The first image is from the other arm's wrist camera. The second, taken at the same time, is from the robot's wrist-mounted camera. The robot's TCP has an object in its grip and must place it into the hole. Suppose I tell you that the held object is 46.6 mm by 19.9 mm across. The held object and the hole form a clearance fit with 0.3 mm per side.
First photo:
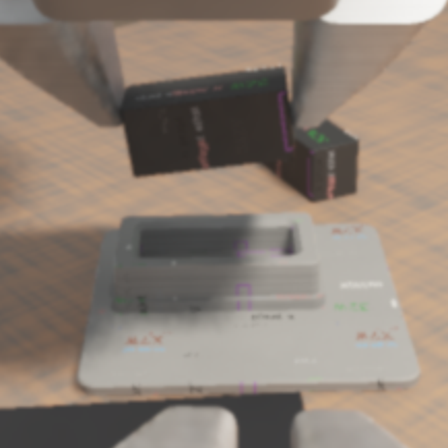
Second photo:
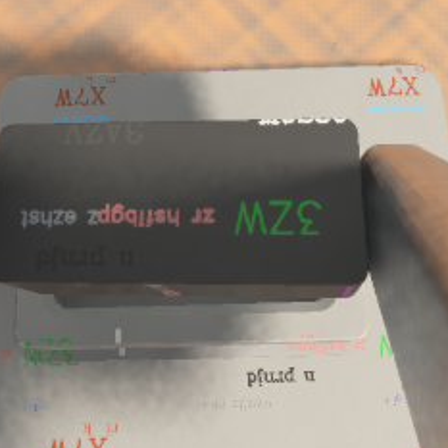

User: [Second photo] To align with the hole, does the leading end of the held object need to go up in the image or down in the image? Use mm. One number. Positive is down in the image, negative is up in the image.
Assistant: -1
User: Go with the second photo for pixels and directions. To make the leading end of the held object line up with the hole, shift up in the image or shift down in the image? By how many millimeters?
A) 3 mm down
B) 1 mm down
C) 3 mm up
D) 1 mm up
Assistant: D
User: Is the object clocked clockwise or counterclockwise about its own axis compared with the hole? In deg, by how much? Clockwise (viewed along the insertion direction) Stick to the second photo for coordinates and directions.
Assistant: clockwise, 3°
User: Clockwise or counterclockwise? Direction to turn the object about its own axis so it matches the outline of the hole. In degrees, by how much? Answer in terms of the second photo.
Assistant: counterclockwise, 3°
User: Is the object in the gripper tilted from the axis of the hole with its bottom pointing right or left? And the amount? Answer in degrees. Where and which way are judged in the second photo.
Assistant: right, 7°
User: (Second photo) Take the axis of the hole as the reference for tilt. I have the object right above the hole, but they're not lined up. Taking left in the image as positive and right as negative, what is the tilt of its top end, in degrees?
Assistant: 7°
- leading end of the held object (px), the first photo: [214, 154]
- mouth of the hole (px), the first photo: [216, 238]
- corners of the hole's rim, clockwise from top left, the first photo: [139, 224], [292, 221], [297, 252], [136, 255]
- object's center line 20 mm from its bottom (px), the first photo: [204, 90]
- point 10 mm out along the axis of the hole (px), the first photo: [215, 208]
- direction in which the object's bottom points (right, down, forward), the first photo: [0.14, 0.89, 0.44]
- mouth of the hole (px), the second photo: [187, 242]
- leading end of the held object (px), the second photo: [190, 223]
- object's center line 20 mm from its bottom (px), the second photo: [172, 200]
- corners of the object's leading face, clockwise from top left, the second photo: [41, 158], [348, 153], [359, 298], [31, 294]
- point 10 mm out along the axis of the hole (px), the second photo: [188, 233]
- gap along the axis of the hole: 28 mm
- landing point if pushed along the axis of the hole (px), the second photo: [188, 250]
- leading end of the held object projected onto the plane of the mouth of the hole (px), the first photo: [216, 240]
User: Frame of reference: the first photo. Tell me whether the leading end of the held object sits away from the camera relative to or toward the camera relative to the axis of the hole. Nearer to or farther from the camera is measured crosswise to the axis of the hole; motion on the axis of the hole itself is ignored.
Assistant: toward
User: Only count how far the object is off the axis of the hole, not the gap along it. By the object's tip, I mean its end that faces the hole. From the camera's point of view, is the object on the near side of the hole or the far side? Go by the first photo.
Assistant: The near side.
